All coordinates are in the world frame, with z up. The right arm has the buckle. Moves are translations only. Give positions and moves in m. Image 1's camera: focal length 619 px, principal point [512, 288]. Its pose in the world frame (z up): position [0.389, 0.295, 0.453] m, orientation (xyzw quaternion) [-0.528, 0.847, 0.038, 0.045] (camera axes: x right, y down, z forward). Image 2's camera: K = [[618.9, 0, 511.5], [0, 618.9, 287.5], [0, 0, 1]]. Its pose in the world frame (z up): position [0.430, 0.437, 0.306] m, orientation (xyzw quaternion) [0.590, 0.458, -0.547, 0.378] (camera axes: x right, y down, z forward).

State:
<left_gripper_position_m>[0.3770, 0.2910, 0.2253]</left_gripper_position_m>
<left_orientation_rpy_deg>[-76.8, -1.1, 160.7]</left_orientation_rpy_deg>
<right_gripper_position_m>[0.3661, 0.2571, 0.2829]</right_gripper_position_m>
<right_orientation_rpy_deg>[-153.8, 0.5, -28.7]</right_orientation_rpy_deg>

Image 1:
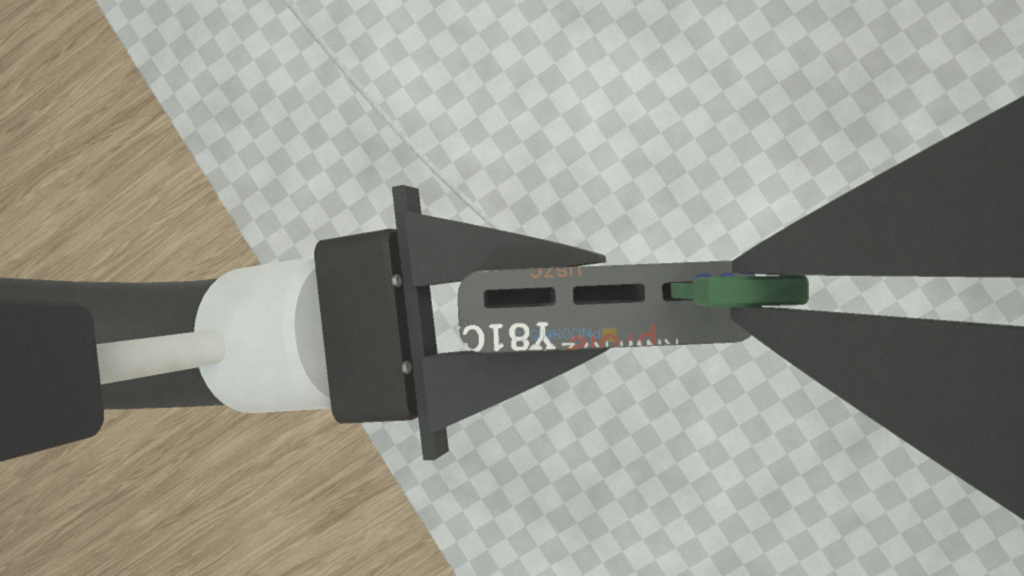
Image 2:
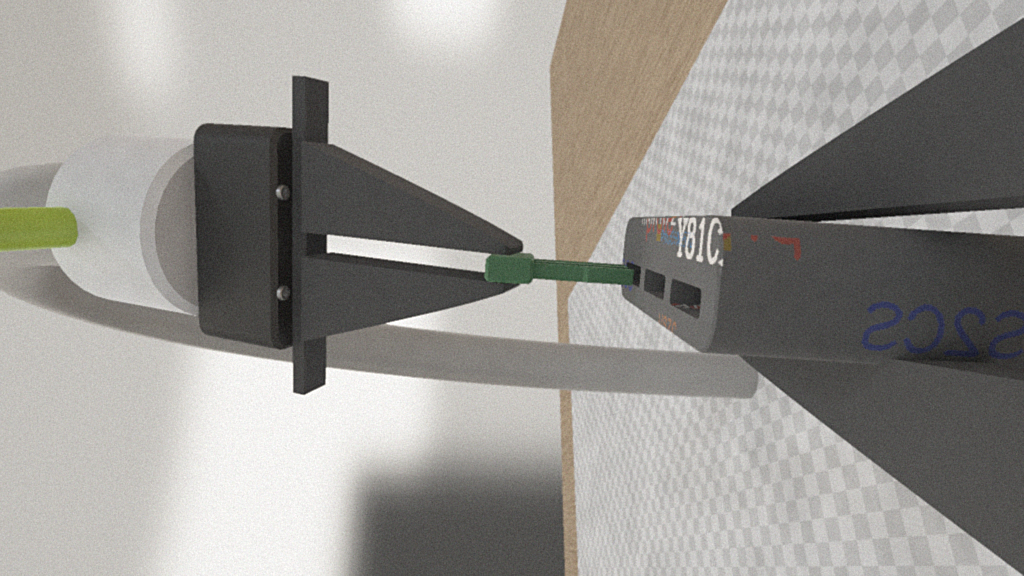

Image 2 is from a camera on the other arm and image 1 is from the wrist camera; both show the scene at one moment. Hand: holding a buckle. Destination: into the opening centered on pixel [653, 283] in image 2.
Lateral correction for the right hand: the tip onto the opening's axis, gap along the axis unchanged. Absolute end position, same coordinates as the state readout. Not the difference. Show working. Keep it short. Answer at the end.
Now at [0.3661, 0.2571, 0.2829]
Move by [0.0115, 0.0269, 0.0033]
x: 0.3661 + 0.0115 = 0.3776
y: 0.2571 + 0.0269 = 0.2840
z: 0.2829 + 0.0033 = 0.2862
Final answer: [0.3776, 0.2840, 0.2862]
